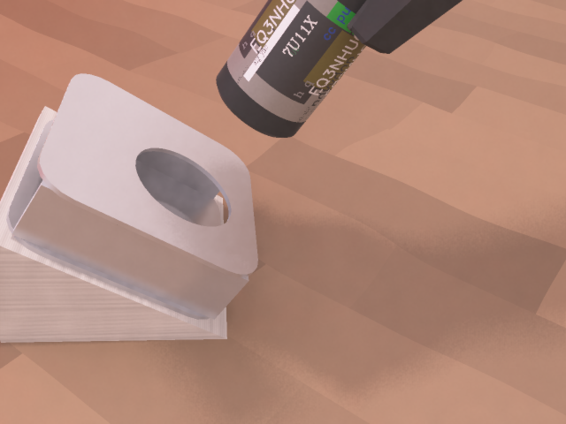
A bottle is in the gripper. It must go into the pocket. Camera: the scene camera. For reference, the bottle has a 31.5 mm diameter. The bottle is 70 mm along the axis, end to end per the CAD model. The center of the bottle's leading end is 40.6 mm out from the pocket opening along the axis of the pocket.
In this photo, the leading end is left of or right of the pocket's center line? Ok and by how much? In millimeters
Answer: Right, 3.0 mm
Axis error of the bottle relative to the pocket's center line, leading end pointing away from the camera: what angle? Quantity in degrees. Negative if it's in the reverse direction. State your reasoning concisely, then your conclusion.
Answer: Leading end at [254, 108]
30 mm back along its center line: [308, 34]
If it were straight, that would be at [309, 34]
The difference has a component of 1.1 px toward the camera
At about 0.72 px/mm, that's 1.1 / 0.72 = 1.5 mm
Its rear end leans asin(1.5 / 30) = 3° that way, so its leading end points away from the camera
Final answer: 3
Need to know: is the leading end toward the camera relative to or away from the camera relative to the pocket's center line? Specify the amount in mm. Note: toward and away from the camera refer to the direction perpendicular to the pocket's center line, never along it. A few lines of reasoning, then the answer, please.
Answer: Leading end at [254, 108], pocket at [185, 186]
Gap along the axis ≈ 40.6 mm
Pushed straight in, it lands at [189, 194]
Its miss has a component of 4.2 px toward the camera
Scale that way ≈ 1.4 px/mm
Offset = 4.2 / 1.4 = 3.0 mm
Final answer: Toward, 3.0 mm
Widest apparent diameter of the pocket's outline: 111 px
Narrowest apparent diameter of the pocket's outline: 54 px
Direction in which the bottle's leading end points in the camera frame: [-0.57, 0.66, 0.48]
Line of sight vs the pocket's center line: 60 degrees
